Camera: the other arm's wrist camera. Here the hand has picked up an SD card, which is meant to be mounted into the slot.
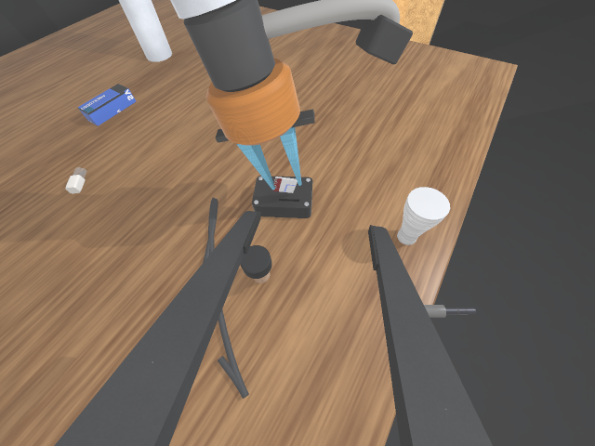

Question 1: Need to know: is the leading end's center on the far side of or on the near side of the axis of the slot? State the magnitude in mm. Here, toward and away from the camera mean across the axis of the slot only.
8 mm to the far side

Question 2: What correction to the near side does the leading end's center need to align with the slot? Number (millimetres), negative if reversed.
8

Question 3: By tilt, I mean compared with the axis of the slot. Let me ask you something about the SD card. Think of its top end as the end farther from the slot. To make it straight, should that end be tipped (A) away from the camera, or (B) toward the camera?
A

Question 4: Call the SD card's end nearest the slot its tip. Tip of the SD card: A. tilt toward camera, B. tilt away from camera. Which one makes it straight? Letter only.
A

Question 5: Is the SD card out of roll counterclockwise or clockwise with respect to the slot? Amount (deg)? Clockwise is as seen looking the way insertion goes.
3° counterclockwise

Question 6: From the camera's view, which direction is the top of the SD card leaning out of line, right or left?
Right

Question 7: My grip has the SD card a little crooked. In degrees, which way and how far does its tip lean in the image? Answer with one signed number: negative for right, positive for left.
11°

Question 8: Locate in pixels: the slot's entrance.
(288,200)

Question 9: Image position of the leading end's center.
(282,191)

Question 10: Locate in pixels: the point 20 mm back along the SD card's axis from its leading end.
(285,183)

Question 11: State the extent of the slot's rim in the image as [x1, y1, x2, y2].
[278, 198, 299, 201]

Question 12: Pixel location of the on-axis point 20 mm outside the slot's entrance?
(287,189)

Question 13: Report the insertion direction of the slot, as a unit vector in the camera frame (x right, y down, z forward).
[0.03, 0.53, 0.85]

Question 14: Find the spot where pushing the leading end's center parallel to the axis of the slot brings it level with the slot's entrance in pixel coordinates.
(283,195)
